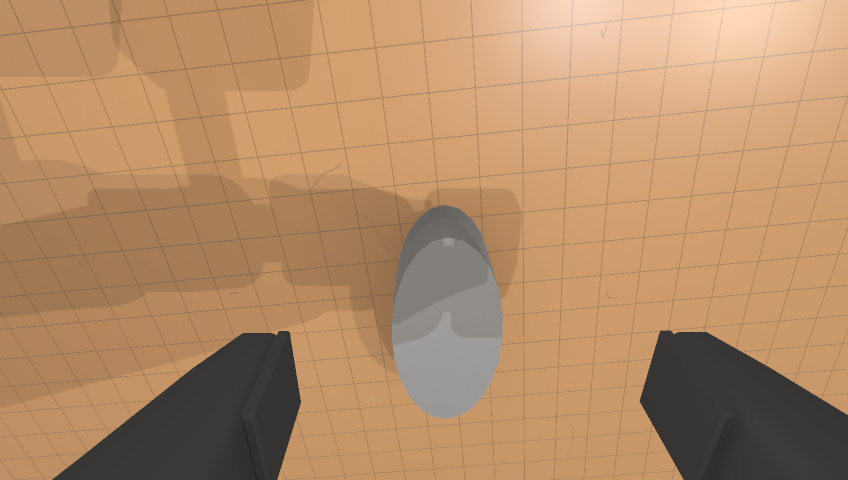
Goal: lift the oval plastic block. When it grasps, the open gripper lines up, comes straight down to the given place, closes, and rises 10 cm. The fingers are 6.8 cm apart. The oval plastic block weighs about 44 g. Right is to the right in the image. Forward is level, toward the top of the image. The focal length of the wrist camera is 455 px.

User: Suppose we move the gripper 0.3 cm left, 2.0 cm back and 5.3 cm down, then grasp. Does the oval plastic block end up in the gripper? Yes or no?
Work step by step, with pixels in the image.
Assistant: Open fingertips: (336, 298) and (551, 297)
Their height above the table: 2.0 cm
Way in: clear.
The fingers overlap it by 0.4 cm from their tips.
Width at the pads: 3.4 cm
Once gripped, the pads press on it head-on.
Weight: about 44 g
Center of mass: (445, 315), 1.2 cm horizontally from the middle of where it's gripped
The pads can hold that.
Answer: Yes

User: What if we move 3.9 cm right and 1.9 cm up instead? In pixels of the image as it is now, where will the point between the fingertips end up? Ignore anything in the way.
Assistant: (738, 451)

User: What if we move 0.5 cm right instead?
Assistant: (498, 366)

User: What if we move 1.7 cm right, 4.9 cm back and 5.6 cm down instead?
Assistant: (497, 361)
